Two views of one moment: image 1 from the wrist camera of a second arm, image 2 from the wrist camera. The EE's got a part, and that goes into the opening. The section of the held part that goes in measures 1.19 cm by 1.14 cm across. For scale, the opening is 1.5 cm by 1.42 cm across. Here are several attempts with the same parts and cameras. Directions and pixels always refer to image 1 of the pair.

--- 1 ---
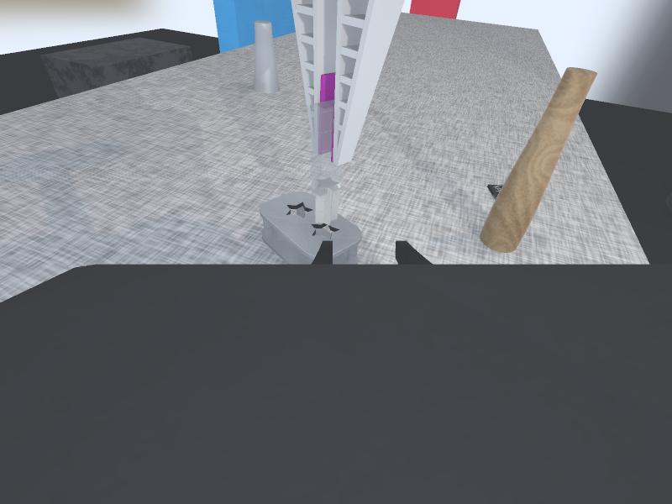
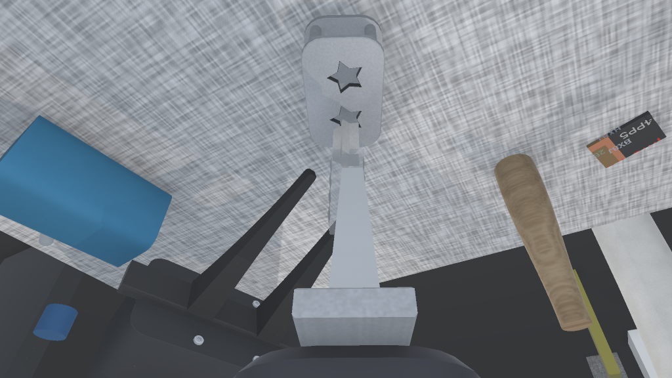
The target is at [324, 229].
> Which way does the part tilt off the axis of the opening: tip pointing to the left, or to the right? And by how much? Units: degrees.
0 degrees
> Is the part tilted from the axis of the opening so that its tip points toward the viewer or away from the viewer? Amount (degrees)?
0 degrees
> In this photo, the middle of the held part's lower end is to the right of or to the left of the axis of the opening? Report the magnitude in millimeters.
0 mm

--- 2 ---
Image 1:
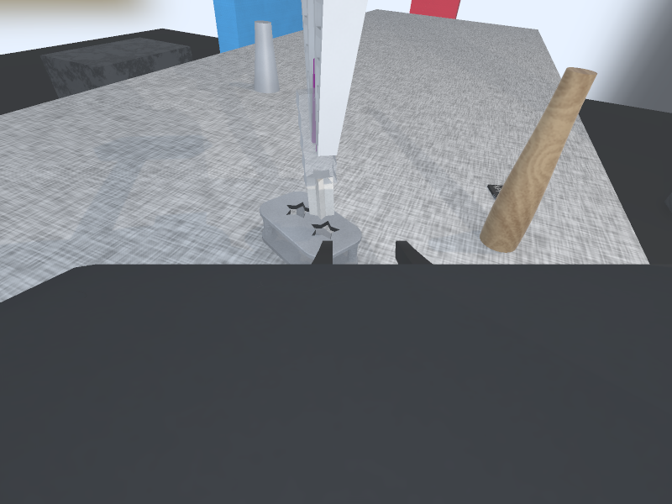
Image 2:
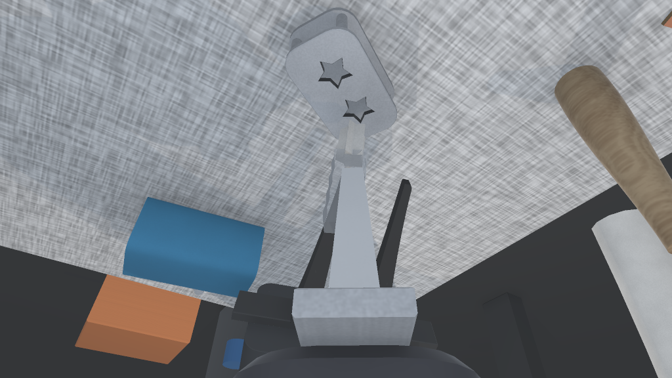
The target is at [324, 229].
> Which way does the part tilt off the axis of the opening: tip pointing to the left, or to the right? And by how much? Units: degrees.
Right, 5 degrees
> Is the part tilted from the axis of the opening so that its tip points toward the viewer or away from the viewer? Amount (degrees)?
Away, 1 degree
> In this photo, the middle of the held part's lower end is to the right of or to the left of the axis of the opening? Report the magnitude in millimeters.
Left, 1 mm

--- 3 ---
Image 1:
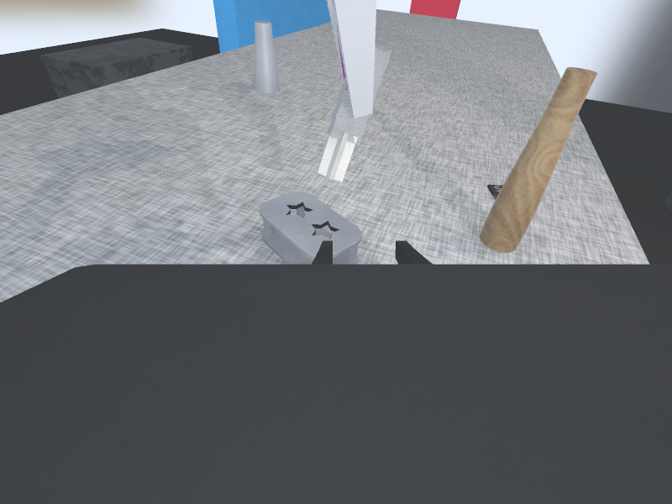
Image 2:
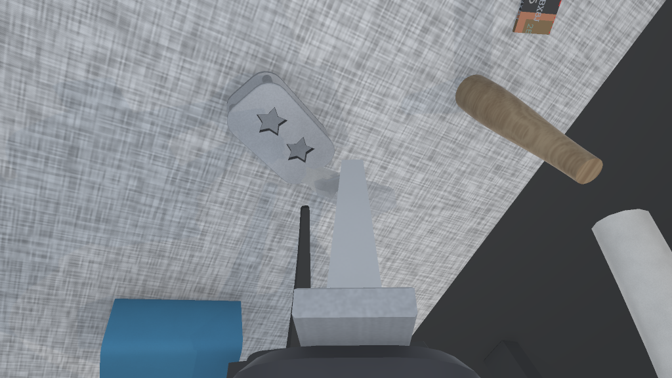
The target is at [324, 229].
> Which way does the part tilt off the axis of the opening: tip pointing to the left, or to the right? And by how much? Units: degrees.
Left, 15 degrees
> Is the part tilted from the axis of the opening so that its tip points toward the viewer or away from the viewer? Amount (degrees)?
Toward, 20 degrees
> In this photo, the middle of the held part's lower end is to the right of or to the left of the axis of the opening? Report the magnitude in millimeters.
Right, 1 mm

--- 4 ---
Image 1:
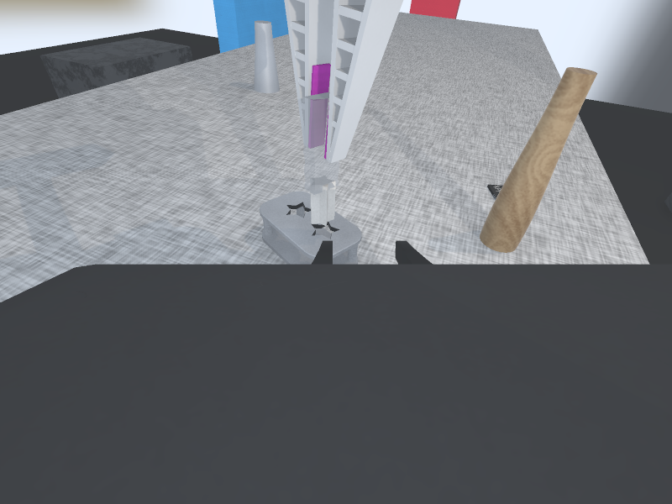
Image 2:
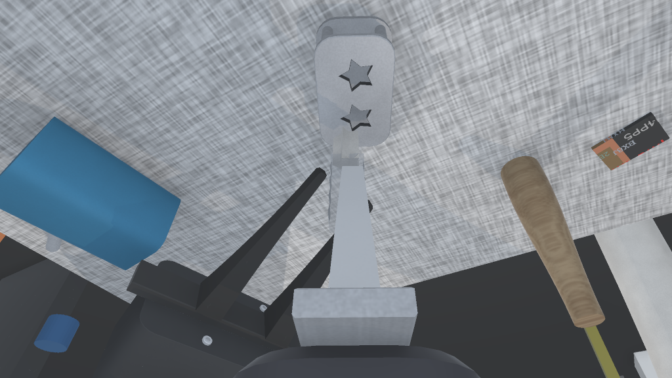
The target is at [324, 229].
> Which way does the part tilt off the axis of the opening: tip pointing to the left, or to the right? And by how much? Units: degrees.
Right, 2 degrees
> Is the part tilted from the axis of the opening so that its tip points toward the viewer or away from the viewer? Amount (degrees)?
Toward, 2 degrees
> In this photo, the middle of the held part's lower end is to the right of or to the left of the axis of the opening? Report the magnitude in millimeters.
Left, 2 mm

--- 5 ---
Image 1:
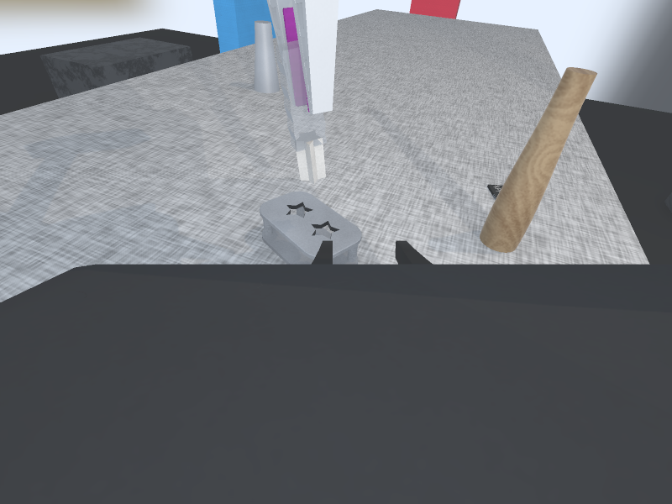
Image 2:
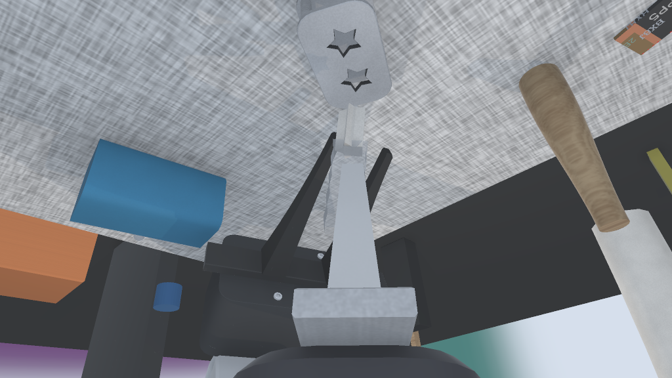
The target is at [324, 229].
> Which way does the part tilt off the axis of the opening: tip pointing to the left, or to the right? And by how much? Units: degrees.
Right, 7 degrees
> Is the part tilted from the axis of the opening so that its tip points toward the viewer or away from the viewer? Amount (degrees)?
Away, 8 degrees
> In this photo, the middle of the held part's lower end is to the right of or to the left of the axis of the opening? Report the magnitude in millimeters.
Left, 7 mm
